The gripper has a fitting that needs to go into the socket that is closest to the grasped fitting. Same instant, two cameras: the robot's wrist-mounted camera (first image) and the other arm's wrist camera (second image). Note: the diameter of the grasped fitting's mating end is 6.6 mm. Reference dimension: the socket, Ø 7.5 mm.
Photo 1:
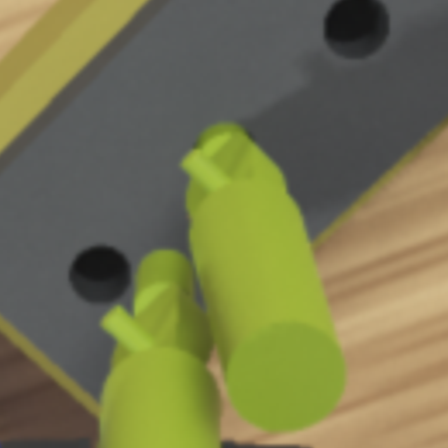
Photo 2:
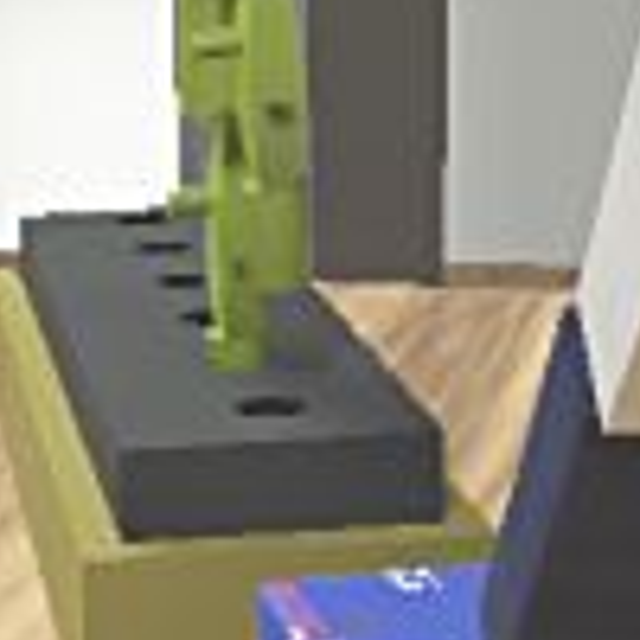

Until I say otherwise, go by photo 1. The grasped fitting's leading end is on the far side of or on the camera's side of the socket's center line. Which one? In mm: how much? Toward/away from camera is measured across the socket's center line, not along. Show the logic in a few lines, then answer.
Photo 1: tip at [165, 276], socket at [100, 274]
Photo 2: tip at [278, 284], socket at [270, 407]
Let g be the gap along the axis, d the offset away from photo 1's camera, and s the offset to the right in photo 1
s ≈ 7.5 mm
In photo 1 it looks 0.7 mm out along the axis: 0.35 g + 0.93 d - 0.04 s = 0.7
In photo 2 it looks 12.8 mm out along the axis: 0.96 g - 0.13 d + 0.23 s = 12.8
Solving: g = 11.1 mm, d = -3.1 mm
So: 3.1 mm to the camera's side
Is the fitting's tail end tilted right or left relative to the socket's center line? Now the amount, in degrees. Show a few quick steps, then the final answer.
Tip at [165, 276]
30 mm back along its center line: [162, 382]
If it were straight, that would be at [182, 383]
The difference has a component of 19.9 px left
At about 10.04 px/mm, that's 19.9 / 10.04 = 2.0 mm
Its tail end leans asin(2.0 / 30) = 4° that way, so its tip points right
So: 4 degrees left
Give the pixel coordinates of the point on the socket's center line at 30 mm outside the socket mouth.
[107, 375]
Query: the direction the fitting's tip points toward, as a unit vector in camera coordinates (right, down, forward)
[0.08, -0.46, 0.88]
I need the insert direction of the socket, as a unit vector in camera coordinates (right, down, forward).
[0.02, -0.46, 0.89]
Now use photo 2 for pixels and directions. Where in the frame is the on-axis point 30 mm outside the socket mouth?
[268, 115]
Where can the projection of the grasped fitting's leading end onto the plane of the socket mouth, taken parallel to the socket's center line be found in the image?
[279, 386]
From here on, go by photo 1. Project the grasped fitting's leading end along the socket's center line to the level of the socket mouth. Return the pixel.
[160, 243]
